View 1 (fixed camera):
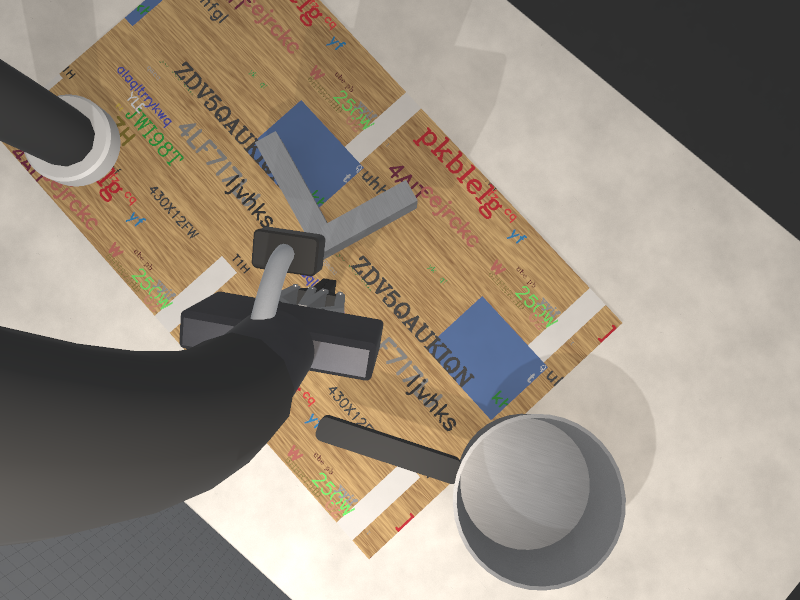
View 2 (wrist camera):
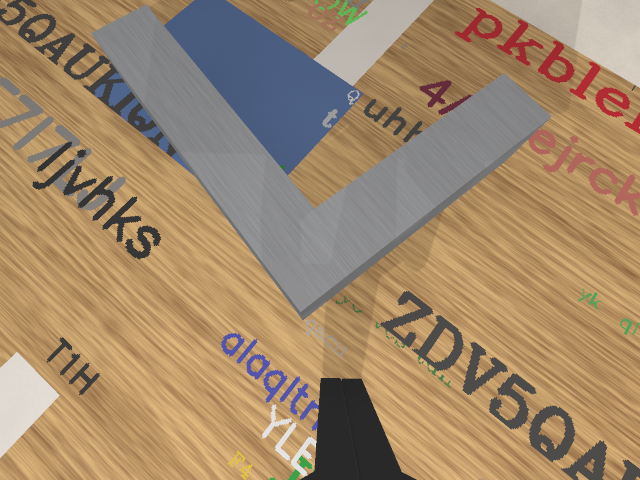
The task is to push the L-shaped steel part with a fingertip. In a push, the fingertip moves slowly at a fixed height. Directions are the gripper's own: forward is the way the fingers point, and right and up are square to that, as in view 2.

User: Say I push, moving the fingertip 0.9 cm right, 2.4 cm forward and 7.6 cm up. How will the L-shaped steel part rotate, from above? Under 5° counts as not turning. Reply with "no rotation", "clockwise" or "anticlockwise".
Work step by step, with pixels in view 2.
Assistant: The push goes from (340, 403) to (366, 177).
In view 2, it goes mostly up.
The center of mass is at (305, 169).
The push's line passes right of the center of mass.
Pushing up, right of the center of mass, turns it counterclockwise.
Answer: anticlockwise
